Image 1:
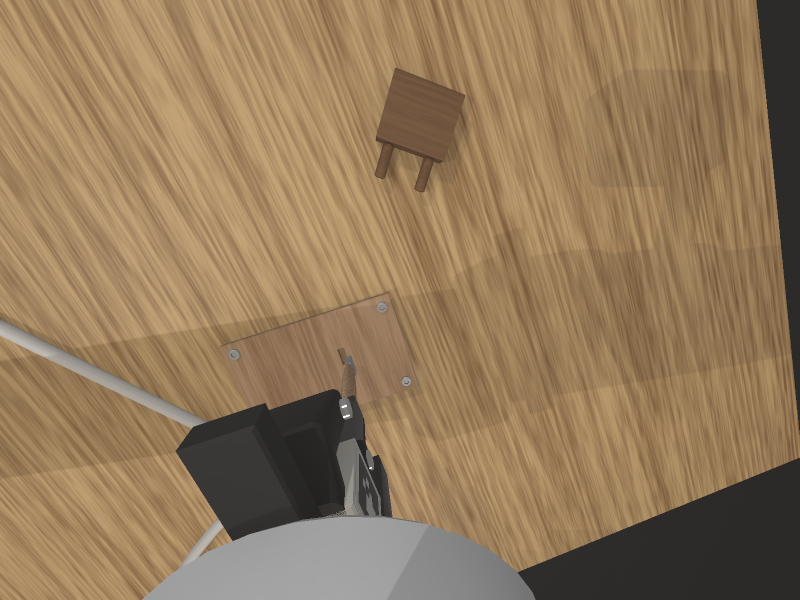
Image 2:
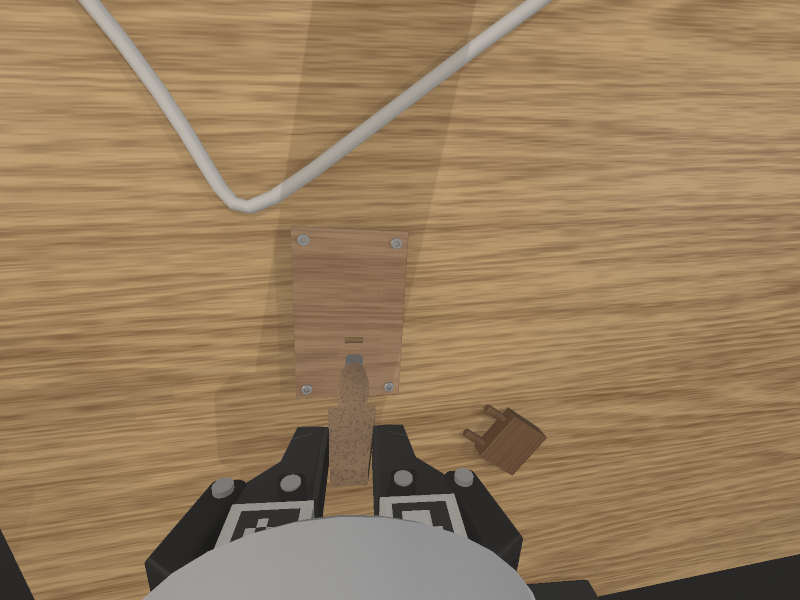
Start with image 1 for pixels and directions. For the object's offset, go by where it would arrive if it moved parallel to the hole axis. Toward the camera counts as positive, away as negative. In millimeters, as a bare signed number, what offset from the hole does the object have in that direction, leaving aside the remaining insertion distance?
2
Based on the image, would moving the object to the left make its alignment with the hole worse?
No
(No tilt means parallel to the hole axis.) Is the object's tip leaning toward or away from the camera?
It's leaning toward the camera.
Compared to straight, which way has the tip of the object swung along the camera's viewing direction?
Toward the camera
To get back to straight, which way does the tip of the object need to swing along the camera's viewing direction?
Away from the camera
